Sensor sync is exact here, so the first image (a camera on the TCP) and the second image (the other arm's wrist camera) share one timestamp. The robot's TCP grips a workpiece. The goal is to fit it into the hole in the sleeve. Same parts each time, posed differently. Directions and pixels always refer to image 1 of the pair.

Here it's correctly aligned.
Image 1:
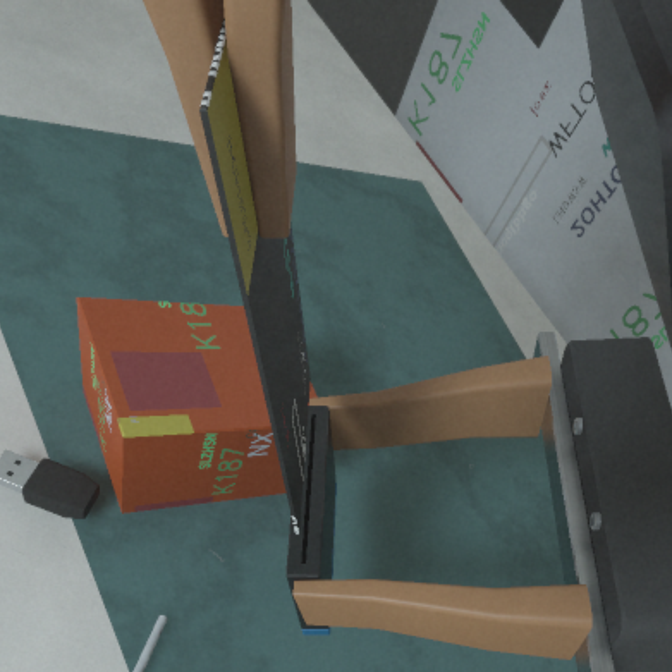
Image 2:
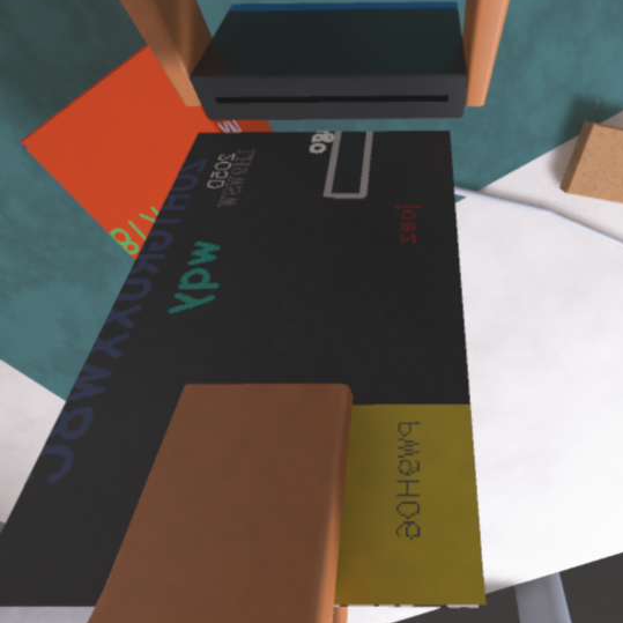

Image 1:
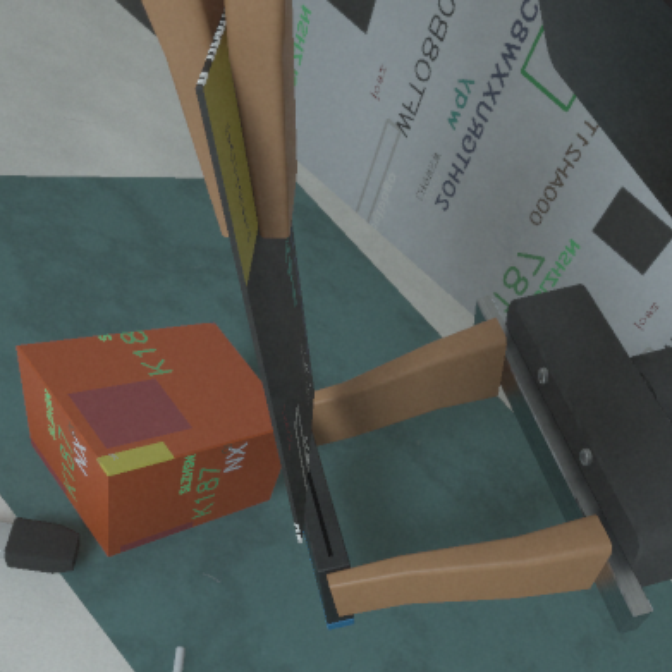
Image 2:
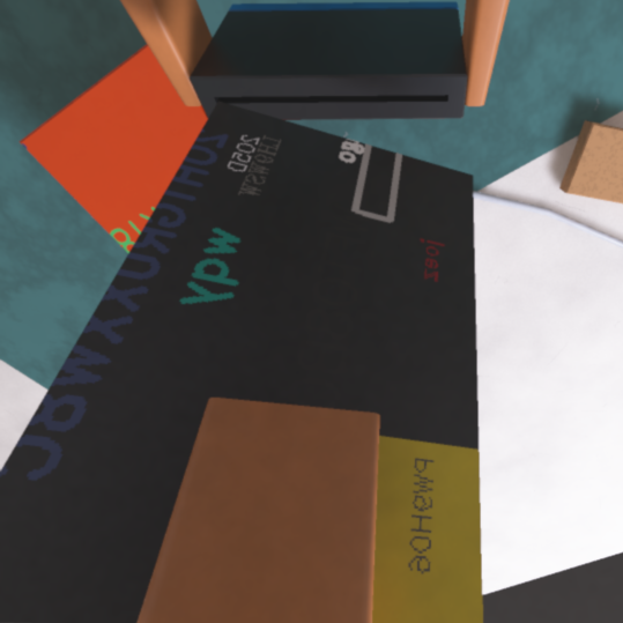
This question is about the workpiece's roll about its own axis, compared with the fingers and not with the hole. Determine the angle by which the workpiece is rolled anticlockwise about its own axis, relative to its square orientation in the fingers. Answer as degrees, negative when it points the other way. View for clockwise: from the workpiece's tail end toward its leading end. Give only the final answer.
0

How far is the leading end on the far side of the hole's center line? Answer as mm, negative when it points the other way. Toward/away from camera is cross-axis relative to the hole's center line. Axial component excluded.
-6.5

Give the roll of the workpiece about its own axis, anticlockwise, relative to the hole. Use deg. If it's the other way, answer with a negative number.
-15

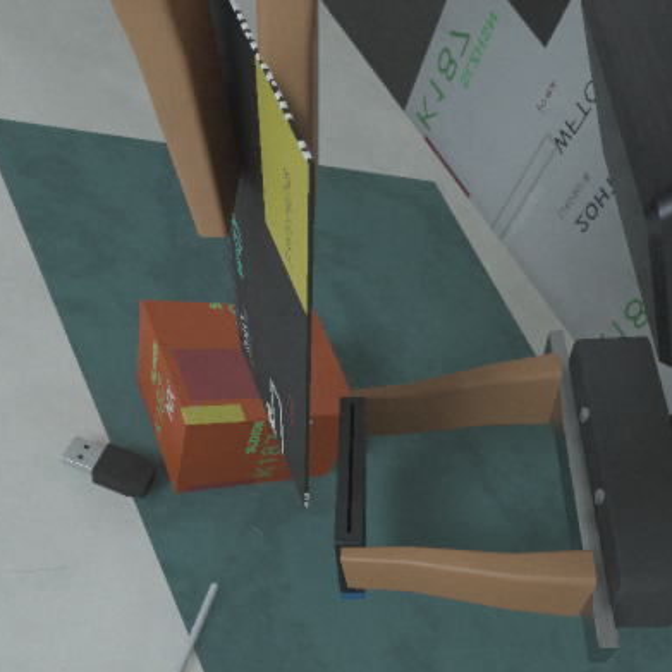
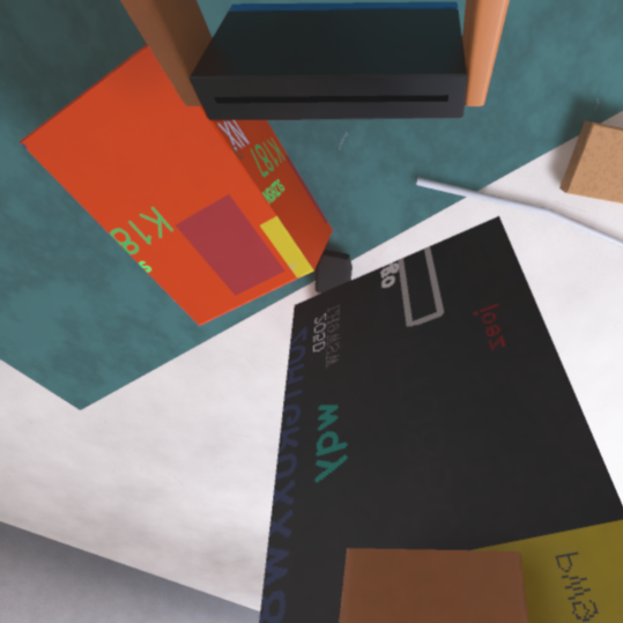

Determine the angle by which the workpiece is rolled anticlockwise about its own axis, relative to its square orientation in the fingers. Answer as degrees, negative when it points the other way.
22

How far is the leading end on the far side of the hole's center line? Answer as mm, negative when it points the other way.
-10.0

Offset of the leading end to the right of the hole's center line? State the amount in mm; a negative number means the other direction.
-21.9

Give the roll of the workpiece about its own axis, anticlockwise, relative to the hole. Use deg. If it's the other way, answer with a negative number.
23

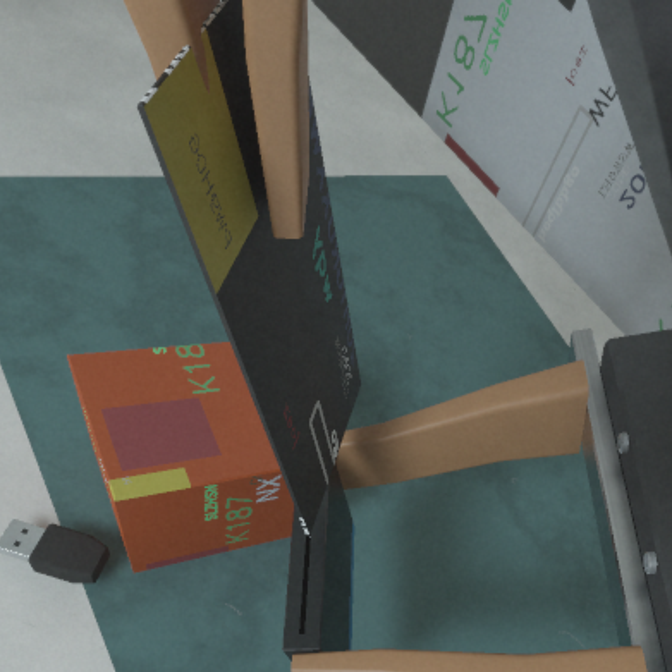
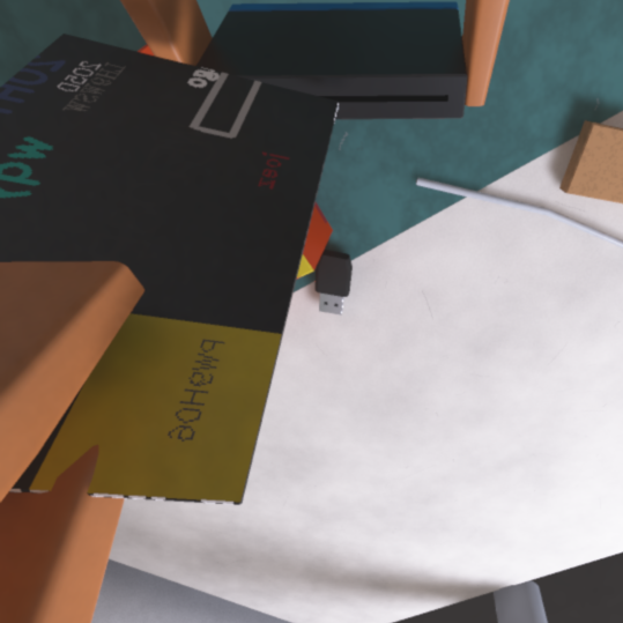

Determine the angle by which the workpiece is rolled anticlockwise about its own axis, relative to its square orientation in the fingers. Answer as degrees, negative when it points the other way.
-13

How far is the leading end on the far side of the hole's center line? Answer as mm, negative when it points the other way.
20.4

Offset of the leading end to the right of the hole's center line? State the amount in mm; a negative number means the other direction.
14.4

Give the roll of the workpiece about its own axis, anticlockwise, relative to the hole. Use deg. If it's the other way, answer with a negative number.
-13

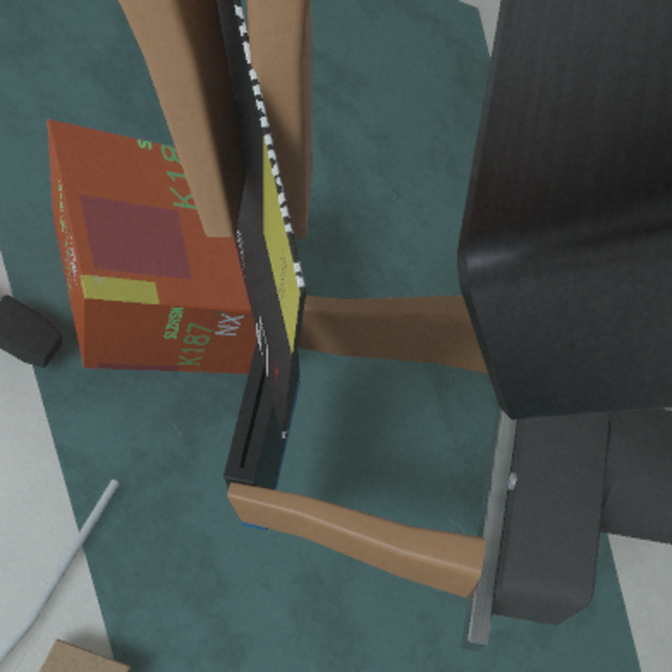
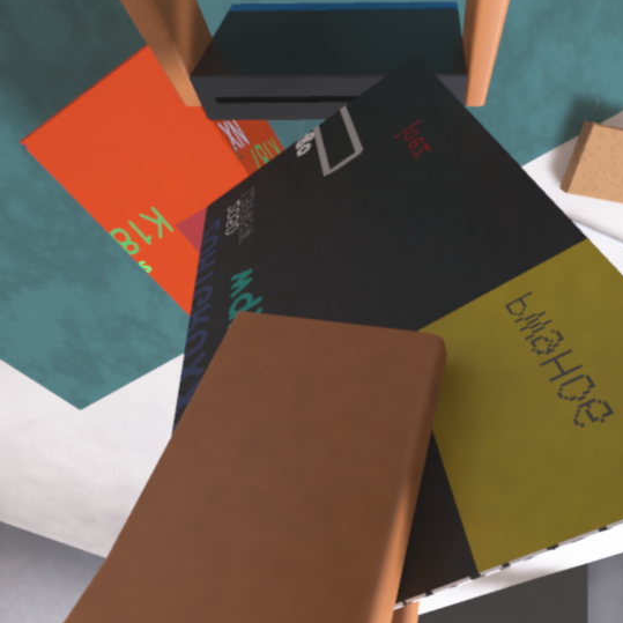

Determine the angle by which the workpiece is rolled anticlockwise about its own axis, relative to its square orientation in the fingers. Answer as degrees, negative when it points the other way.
13

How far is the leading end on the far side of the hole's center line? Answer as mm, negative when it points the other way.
3.0

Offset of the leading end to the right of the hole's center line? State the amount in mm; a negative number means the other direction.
2.0

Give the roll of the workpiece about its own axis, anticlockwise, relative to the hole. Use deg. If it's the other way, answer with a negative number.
25

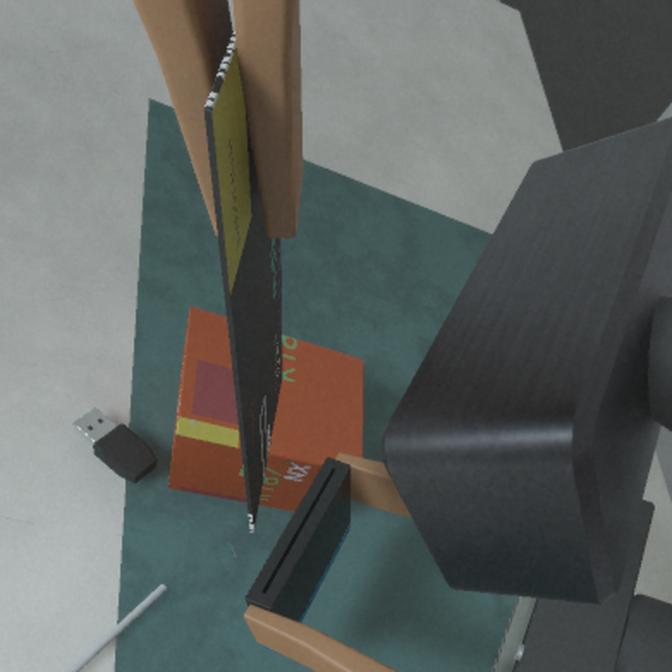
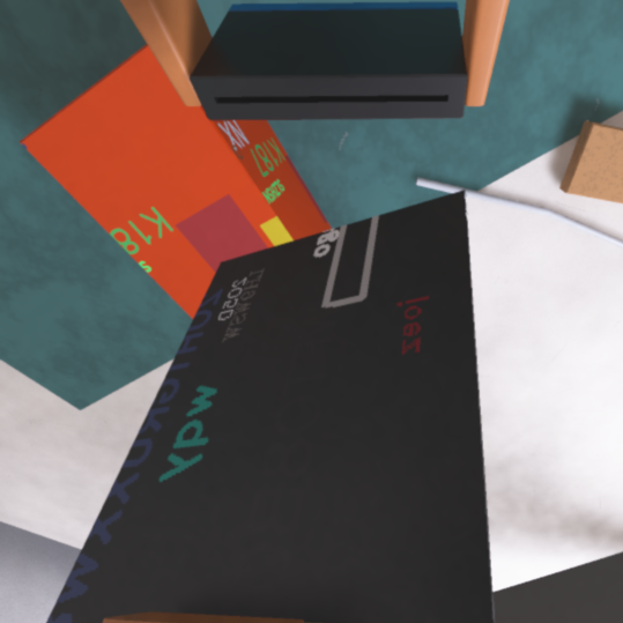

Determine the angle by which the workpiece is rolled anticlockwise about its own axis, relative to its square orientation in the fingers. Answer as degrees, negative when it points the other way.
-3

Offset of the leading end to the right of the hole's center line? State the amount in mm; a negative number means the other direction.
-6.2

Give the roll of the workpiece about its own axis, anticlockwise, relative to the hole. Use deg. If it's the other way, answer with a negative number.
19
